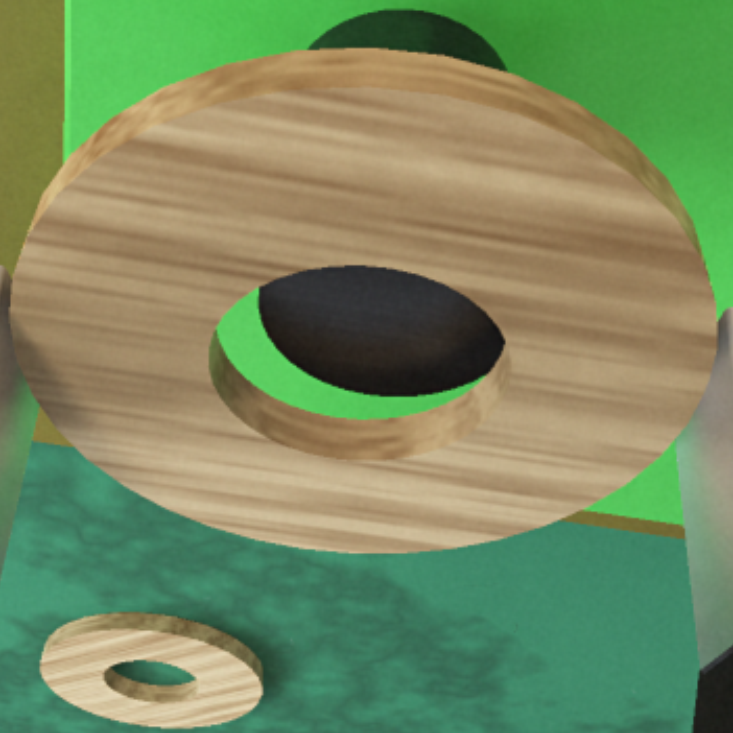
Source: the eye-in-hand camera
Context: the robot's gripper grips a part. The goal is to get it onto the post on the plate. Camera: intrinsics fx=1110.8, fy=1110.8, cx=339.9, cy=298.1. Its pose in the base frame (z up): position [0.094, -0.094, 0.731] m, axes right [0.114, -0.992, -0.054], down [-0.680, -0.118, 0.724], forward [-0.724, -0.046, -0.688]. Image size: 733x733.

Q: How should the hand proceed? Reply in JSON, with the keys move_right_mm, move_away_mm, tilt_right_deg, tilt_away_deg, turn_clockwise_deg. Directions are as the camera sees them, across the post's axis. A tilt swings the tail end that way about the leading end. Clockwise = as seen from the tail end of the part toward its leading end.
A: {"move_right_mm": 2.8, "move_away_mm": 0.8, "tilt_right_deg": 0, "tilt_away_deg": 0, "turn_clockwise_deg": 0}
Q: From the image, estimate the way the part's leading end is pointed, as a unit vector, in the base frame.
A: [0.00, 0.01, -1.00]
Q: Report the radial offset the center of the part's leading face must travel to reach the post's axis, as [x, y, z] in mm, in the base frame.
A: [-0.5, -2.9, 0.0]
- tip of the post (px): (394, 311)
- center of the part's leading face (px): (360, 330)
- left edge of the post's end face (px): (258, 306)
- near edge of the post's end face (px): (400, 209)
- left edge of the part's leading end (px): (30, 317)
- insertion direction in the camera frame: [0.05, -0.72, 0.69]
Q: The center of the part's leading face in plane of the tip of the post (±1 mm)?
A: no
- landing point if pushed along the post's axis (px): (362, 304)
